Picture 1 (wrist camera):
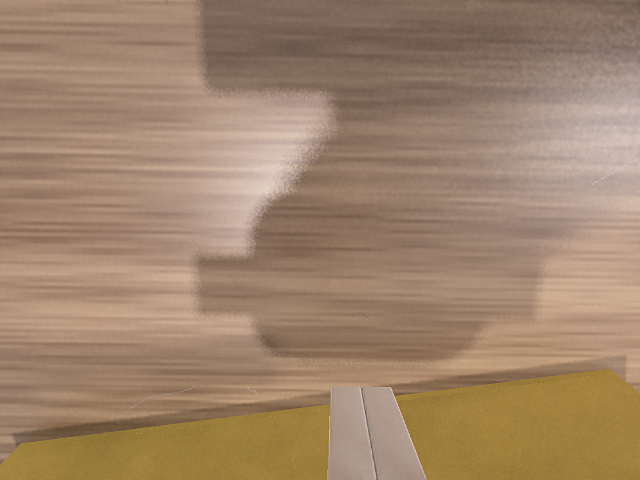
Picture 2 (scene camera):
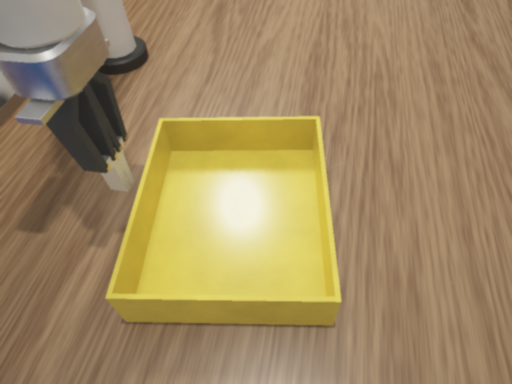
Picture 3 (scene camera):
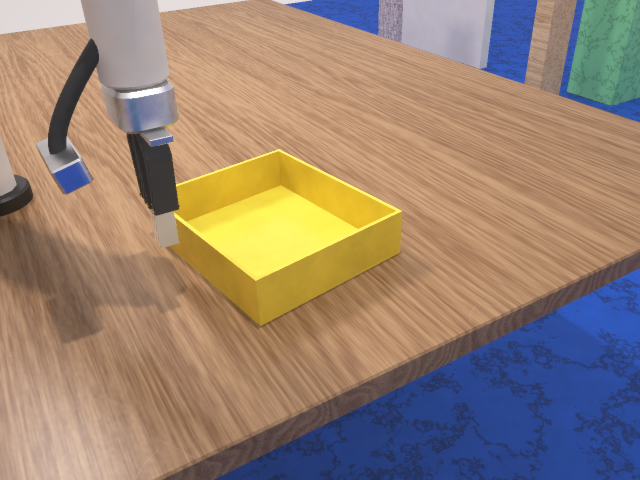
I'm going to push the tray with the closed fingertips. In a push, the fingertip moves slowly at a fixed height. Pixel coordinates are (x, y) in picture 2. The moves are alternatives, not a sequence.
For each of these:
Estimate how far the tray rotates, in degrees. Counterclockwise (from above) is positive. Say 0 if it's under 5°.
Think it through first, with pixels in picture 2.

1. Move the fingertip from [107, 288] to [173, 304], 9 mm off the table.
Center of mass: [234, 212]
Looking along the push, its line passes 104 mm right of the center of mass.
Pushing on the right turns it counterclockwise.
Answer: 17

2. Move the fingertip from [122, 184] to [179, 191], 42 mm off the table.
Center of mass: [234, 212]
Looking along the push, its line passes 1 mm right of the center of mass.
That leaves almost no lever to turn it.
Answer: 0
